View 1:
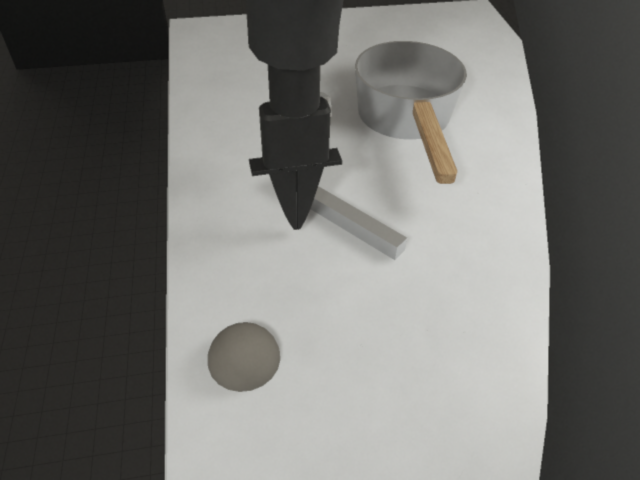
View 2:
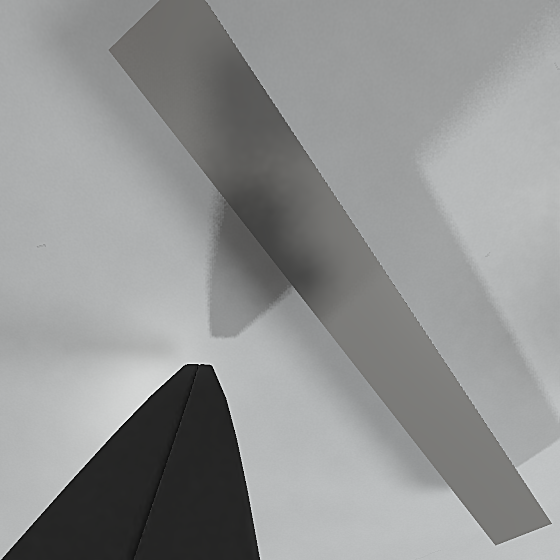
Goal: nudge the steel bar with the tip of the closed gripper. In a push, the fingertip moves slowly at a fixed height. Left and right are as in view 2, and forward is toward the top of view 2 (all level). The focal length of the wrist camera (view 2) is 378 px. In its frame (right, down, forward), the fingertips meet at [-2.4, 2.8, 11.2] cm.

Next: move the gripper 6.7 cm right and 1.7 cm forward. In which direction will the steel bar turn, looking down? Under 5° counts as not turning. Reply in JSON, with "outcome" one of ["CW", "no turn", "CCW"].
{"outcome": "no turn"}

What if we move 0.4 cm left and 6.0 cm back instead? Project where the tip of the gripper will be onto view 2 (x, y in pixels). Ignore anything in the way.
[203, 509]
